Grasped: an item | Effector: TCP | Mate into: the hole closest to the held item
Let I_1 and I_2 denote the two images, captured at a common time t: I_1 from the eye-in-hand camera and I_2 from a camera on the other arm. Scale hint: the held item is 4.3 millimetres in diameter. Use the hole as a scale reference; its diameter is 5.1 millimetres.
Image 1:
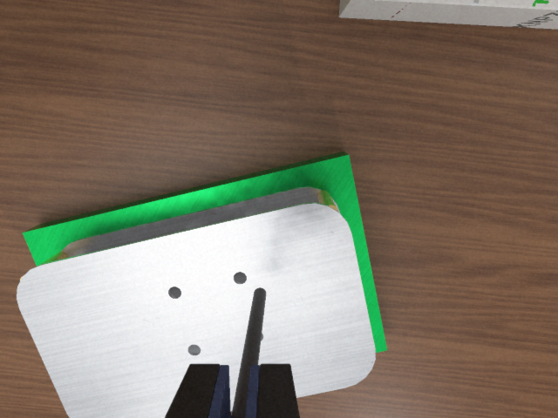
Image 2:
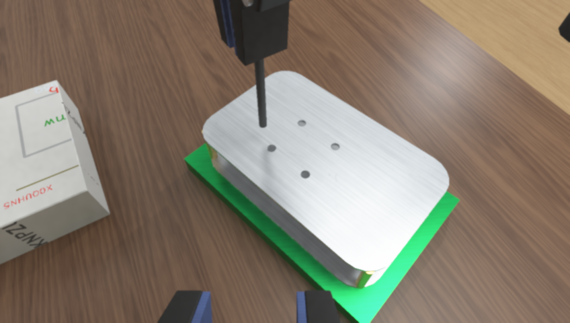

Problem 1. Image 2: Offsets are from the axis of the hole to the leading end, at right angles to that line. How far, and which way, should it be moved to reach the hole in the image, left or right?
4 mm right

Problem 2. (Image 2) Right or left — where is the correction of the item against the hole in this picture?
Right

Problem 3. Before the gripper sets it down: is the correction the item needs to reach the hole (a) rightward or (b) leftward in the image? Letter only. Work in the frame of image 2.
a

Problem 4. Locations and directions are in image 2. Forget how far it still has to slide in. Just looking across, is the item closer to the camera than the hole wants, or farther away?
farther away
